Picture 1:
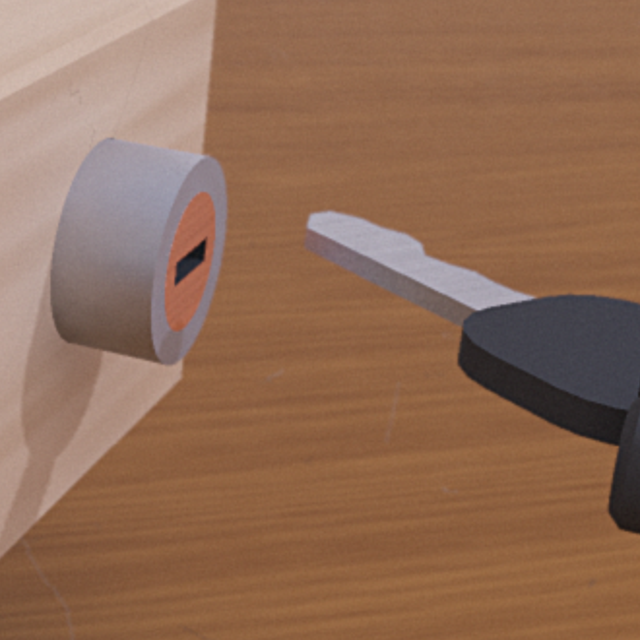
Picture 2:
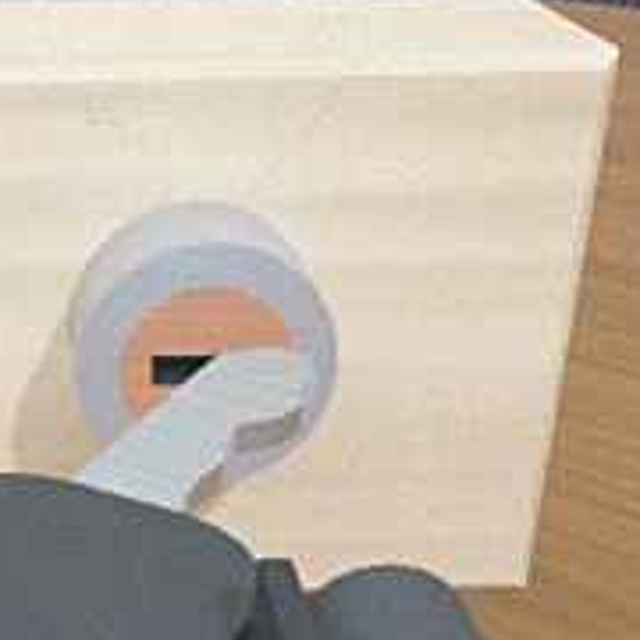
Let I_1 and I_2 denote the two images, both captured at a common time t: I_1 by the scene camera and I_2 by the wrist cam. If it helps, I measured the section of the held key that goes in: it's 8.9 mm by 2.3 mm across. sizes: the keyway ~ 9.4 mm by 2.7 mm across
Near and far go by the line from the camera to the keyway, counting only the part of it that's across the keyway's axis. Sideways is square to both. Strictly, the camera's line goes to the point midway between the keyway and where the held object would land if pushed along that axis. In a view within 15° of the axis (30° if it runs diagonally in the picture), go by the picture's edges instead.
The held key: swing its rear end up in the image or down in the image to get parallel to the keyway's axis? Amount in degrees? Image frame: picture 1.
up, 11 deg
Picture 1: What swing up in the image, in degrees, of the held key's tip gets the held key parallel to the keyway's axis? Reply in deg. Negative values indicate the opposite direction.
-11
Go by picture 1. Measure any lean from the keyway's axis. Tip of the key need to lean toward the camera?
Yes
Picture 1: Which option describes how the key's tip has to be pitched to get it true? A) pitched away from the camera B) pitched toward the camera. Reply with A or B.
B
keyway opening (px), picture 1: (190, 261)
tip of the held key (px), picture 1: (319, 223)
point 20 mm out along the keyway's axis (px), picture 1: (377, 300)
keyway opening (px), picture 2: (206, 369)
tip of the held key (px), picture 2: (290, 365)
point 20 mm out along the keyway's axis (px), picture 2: (243, 477)
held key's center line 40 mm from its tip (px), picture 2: (21, 614)
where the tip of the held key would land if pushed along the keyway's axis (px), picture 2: (264, 308)
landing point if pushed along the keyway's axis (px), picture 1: (209, 201)
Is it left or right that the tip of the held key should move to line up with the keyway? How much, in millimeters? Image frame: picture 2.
left, 6 mm
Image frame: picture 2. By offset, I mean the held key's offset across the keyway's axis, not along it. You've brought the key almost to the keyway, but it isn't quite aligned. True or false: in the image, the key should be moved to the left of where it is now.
True
